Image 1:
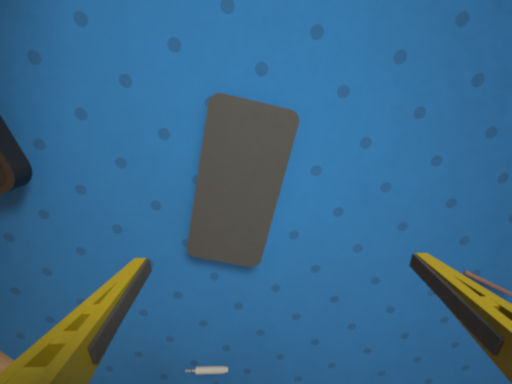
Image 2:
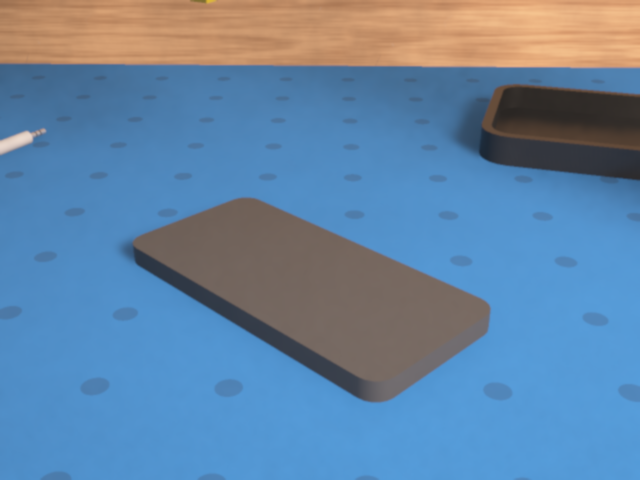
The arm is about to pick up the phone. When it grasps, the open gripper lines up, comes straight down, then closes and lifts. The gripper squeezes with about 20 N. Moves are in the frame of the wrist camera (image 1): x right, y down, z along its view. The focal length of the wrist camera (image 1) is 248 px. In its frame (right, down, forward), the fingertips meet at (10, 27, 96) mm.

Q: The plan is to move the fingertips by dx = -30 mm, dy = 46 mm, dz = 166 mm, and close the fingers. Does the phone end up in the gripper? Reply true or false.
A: false

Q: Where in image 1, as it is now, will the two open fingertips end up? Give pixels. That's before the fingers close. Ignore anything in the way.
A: (189, 261) and (284, 260)

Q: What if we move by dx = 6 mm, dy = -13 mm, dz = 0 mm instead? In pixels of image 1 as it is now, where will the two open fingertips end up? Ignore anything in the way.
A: (165, 231) and (424, 227)

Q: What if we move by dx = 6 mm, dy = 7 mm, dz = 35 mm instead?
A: (190, 258) and (380, 254)

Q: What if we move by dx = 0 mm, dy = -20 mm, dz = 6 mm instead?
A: (157, 211) and (401, 207)
